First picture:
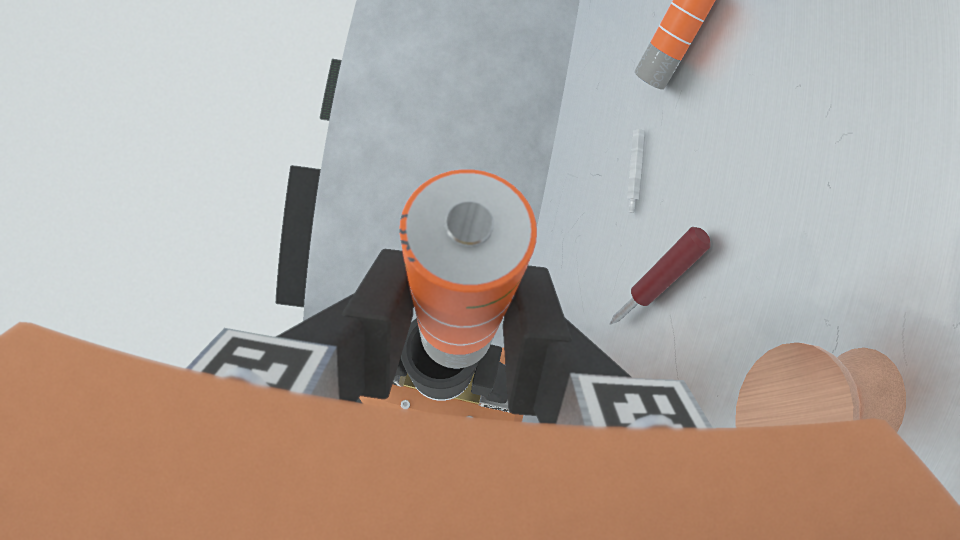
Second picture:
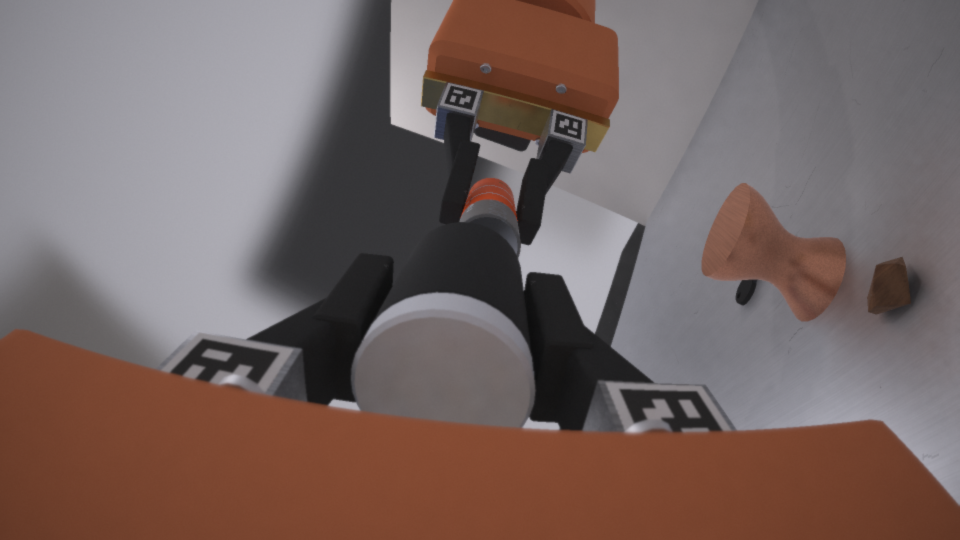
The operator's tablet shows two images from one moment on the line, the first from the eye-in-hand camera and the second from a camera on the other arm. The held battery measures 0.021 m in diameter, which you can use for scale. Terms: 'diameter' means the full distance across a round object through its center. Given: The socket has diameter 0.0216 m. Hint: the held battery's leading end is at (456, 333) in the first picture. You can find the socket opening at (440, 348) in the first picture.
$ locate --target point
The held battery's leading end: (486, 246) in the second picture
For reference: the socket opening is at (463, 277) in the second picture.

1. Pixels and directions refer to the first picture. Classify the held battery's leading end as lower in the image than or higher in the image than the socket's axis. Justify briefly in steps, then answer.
Tip at (456, 333), socket at (440, 348)
Gap along the axis ≈ 28.0 mm
Pushed straight in, it lands at (454, 351)
Its miss has a component of 2.6 px toward the bottom of the picture
Scale that way ≈ 2.75 px/mm
Offset = 2.6 / 2.75 = 0.9 mm
Answer: lower
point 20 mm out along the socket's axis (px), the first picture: (439, 336)
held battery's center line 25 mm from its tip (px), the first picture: (459, 309)
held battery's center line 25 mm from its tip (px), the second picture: (488, 225)
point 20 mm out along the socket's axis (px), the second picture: (468, 252)
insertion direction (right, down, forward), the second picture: [-0.04, 0.35, -0.94]
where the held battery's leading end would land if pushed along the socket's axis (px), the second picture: (484, 280)

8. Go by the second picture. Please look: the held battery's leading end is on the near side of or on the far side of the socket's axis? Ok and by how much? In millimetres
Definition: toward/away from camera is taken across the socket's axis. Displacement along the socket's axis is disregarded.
0.1 mm to the far side

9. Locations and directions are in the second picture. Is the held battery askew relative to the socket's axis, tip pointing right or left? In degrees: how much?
0°

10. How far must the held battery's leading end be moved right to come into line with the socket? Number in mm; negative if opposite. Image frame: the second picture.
-5.1
